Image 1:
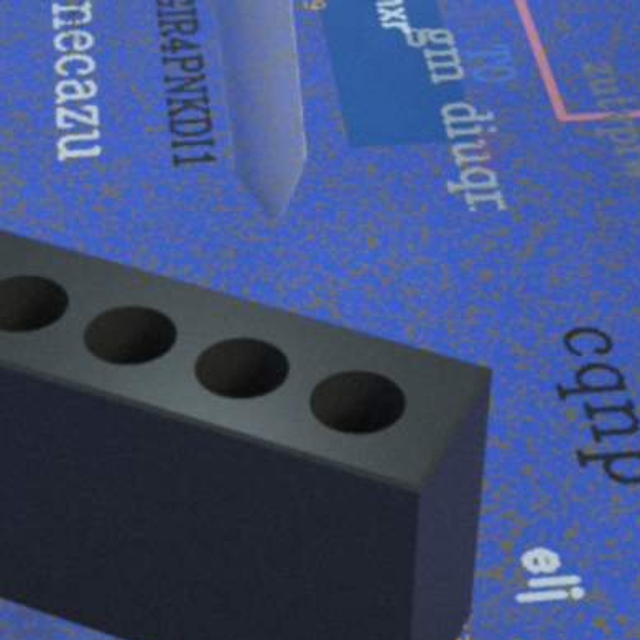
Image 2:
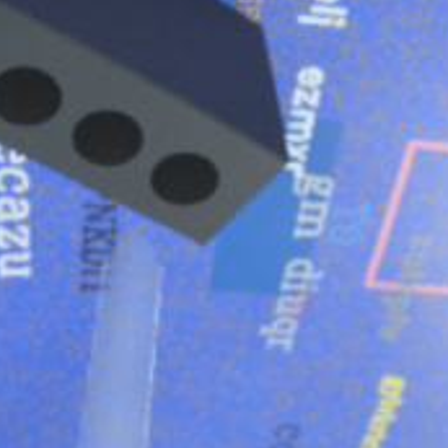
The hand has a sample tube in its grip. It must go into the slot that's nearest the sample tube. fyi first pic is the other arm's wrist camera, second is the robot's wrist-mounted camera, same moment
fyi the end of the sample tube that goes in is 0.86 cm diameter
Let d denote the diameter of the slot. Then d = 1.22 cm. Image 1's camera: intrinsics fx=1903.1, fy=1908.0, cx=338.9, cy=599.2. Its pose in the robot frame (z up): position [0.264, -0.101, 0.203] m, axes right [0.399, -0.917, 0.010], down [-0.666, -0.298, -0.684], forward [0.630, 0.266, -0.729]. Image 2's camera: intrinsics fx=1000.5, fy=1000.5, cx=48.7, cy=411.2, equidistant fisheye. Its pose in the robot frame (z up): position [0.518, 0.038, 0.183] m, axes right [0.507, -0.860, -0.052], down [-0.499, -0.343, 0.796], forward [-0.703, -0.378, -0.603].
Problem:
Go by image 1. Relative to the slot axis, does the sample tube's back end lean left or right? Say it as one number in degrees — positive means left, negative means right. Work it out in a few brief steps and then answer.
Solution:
Tip at x=275, y=212
20 mm back along its center line: x=259, y=68
If it were straight, that would be at x=272, y=62
The difference has a component of 13.7 px left
At about 9.03 px/mm, that's 13.7 / 9.03 = 1.5 mm
Its back end leans asin(1.5 / 20) = 4° that way, so its tip points right
Answer: +4
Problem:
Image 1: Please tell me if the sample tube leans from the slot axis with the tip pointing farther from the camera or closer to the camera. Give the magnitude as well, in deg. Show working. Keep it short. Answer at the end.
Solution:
Tip at x=275, y=212
20 mm back along its center line: x=259, y=68
If it were straight, that would be at x=272, y=62
The difference has a component of 5.8 px closer to the camera
At about 4.87 px/mm, that's 5.8 / 4.87 = 1.2 mm
Its back end leans asin(1.2 / 20) = 3° that way, so its tip points farther from the camera
Answer: 3° farther
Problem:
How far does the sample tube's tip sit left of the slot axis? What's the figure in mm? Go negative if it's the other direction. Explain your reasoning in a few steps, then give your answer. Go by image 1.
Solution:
Tip at x=275, y=212, slot at x=241, y=368
Gap along the axis ≈ 23.2 mm
Pushed straight in, it lands at x=277, y=364
Its miss has a component of 35.9 px right
Scale that way ≈ 7.85 px/mm
Offset = 35.9 / 7.85 = 4.6 mm
Answer: -4.6
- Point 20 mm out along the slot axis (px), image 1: x=237, y=238
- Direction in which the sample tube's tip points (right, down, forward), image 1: [0.06, 0.64, 0.77]
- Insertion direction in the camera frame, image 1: [-0.01, 0.68, 0.73]
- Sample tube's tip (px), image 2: x=136, y=230
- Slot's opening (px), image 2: x=107, y=138
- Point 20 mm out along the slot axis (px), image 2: x=106, y=216
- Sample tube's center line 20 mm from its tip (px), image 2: x=125, y=332
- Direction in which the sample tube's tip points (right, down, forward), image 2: [0.13, -0.82, 0.55]
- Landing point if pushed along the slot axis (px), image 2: x=135, y=138
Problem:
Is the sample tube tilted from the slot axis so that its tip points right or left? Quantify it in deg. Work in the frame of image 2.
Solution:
5° right
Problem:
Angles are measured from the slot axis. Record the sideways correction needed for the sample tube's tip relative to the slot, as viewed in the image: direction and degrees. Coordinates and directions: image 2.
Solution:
Left, 5°
